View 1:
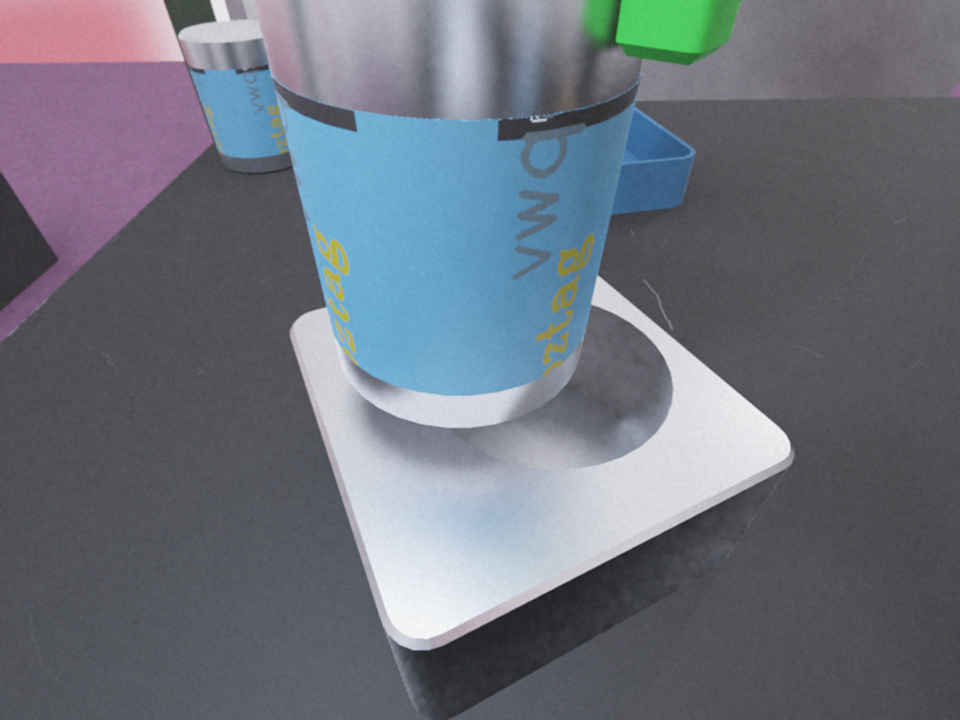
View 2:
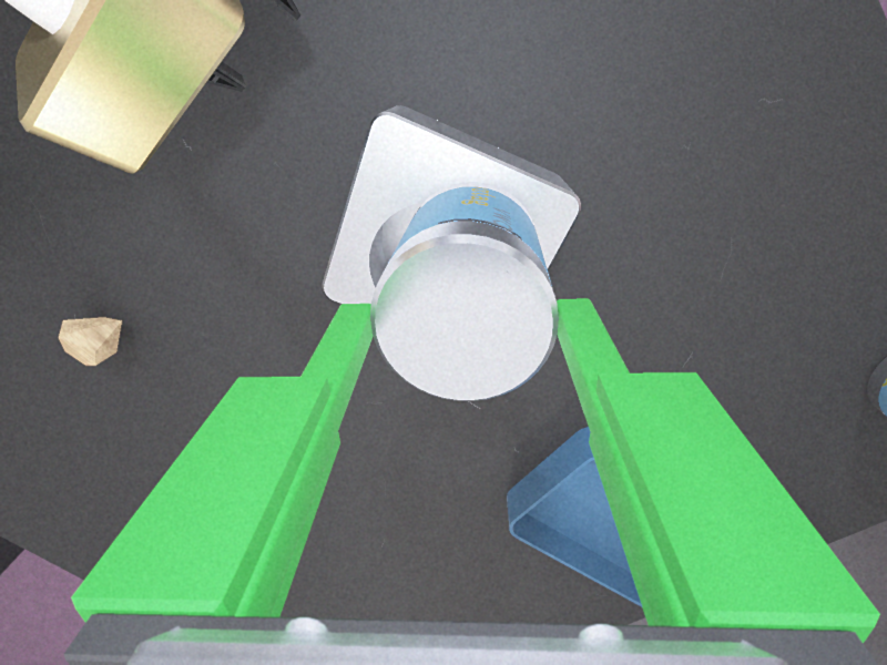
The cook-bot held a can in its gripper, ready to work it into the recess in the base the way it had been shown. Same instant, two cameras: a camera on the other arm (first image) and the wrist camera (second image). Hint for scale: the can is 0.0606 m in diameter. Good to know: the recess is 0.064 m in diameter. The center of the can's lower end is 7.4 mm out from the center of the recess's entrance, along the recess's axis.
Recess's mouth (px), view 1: (546, 367)
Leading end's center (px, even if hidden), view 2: (471, 247)
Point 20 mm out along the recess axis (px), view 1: (552, 305)
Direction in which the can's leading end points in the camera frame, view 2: [0.09, -0.48, 0.87]
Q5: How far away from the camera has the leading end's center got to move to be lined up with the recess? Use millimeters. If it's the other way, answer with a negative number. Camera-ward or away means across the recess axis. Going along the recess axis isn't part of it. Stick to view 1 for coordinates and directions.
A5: -2
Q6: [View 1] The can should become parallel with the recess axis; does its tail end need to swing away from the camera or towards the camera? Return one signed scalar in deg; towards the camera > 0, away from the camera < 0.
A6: -1
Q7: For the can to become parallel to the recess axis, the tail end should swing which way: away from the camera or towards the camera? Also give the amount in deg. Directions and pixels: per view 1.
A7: Away, 1 degree
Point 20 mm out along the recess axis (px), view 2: (430, 282)
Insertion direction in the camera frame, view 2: [0.05, -0.48, 0.88]
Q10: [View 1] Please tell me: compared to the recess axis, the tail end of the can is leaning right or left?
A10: Right
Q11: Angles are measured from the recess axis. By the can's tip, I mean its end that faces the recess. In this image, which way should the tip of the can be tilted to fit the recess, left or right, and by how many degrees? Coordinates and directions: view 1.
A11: Right, 2 degrees
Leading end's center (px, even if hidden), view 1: (460, 339)
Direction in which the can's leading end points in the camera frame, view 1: [-0.02, 0.72, 0.69]
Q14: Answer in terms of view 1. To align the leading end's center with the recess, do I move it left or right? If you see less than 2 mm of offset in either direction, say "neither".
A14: Right
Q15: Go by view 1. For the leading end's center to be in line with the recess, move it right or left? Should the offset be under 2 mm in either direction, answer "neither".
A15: Right
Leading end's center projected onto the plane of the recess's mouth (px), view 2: (471, 242)
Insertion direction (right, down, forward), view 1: [0.01, 0.74, 0.68]
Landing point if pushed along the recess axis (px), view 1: (461, 360)
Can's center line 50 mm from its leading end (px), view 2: (466, 291)
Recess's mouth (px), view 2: (433, 267)
